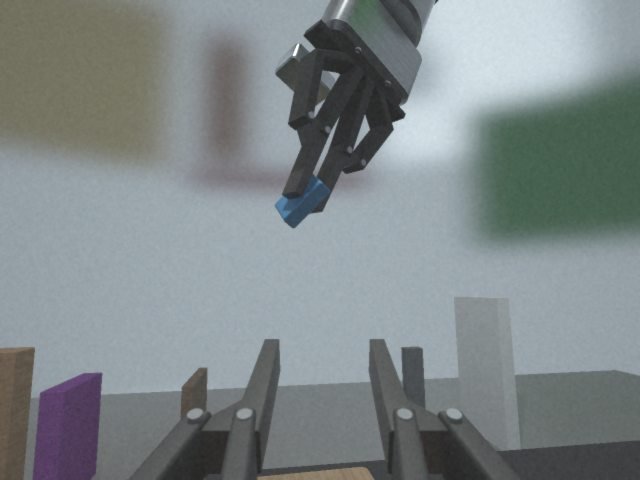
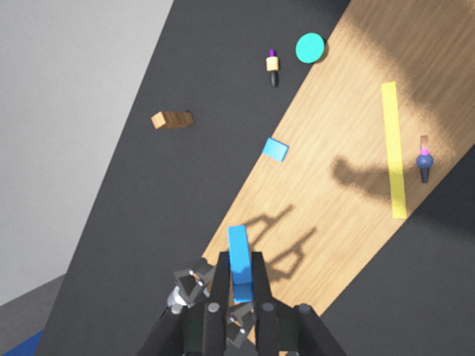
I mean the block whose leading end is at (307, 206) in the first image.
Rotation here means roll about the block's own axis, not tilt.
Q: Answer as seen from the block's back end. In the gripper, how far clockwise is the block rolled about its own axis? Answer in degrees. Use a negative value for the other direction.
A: -6
